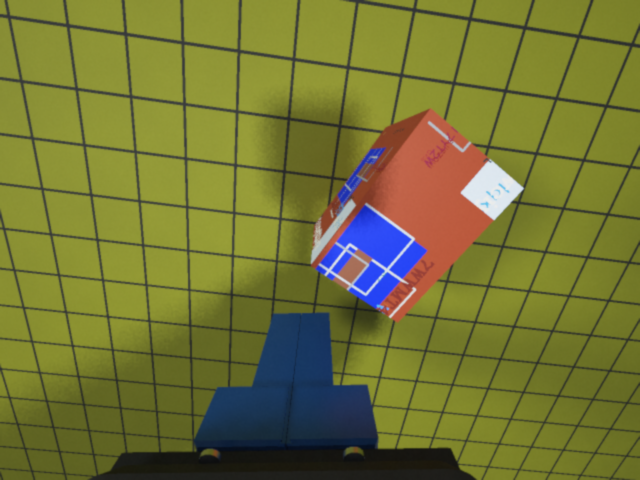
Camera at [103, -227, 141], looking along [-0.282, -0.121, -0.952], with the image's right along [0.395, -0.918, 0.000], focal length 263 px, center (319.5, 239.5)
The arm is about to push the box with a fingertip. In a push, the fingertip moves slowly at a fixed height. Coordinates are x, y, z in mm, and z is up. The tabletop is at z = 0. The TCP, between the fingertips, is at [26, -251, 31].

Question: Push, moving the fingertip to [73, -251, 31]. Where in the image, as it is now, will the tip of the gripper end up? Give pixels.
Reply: [342, 243]

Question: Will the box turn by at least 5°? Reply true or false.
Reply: true

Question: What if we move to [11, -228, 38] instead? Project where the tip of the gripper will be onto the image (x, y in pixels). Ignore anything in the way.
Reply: [244, 342]

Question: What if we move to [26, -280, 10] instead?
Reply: [351, 320]
